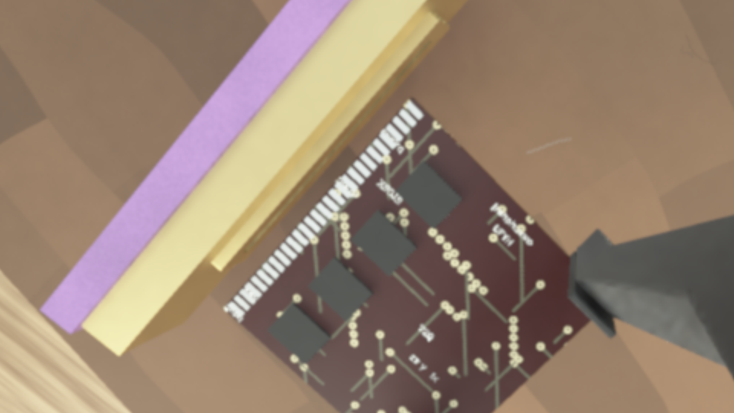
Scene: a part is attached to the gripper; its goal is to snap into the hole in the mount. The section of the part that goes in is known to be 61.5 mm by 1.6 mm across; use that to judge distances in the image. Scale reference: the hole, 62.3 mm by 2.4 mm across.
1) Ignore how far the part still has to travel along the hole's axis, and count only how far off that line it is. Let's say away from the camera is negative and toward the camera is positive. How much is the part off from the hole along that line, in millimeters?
+4.8 mm
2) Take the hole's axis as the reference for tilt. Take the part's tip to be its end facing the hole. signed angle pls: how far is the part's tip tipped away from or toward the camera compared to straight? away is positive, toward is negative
+3°
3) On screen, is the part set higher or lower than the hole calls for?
lower
